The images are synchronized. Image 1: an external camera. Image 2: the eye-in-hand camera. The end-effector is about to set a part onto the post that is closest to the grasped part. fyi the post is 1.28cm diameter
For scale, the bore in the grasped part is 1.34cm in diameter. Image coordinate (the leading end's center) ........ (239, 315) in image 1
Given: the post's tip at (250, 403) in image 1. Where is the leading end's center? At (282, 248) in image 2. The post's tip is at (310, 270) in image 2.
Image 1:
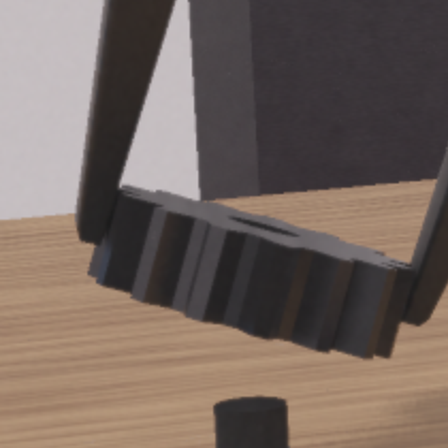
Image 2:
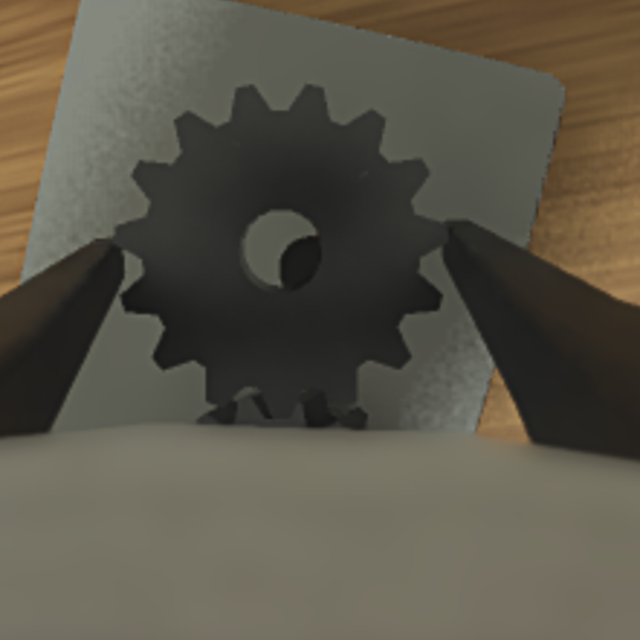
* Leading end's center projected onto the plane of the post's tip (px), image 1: (244, 398)
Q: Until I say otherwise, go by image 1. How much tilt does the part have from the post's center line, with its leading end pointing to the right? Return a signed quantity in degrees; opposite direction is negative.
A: -18
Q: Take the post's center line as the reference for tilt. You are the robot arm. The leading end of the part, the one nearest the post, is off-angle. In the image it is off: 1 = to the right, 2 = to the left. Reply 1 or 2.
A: 2
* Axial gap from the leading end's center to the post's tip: 14.8 mm
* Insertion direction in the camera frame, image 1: [0.05, 0.99, 0.17]
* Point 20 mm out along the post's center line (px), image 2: (274, 279)
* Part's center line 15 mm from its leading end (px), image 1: (262, 232)
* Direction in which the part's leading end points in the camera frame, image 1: [-0.27, 0.96, 0.08]
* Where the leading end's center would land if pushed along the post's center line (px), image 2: (308, 243)
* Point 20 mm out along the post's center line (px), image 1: (244, 290)
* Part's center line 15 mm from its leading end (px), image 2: (280, 251)
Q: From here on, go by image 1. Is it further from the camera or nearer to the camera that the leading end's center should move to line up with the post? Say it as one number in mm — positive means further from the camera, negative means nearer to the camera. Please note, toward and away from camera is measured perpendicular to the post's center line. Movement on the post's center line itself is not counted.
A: -5.0
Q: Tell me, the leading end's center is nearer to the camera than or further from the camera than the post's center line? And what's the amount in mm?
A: Further, 5.0 mm
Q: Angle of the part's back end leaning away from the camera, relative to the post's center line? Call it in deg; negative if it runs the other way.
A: +4
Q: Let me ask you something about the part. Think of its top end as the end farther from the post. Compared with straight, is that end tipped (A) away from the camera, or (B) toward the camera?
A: A
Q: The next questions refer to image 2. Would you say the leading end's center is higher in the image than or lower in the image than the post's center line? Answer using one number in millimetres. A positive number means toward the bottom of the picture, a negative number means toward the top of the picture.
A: -5.1
